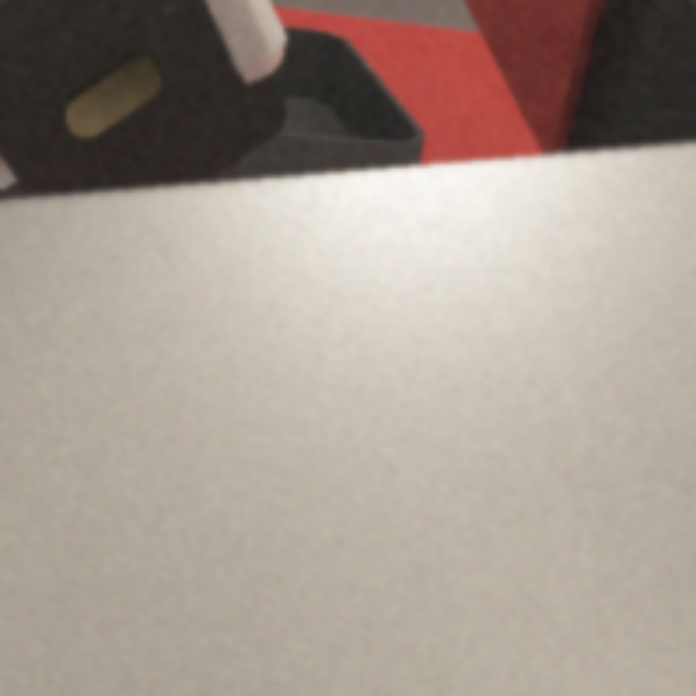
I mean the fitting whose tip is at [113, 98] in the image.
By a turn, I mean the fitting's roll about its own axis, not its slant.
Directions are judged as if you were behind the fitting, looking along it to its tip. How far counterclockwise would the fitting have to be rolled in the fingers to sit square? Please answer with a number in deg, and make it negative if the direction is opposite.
8

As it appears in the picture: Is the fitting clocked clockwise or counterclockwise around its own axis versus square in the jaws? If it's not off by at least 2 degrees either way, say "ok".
counterclockwise
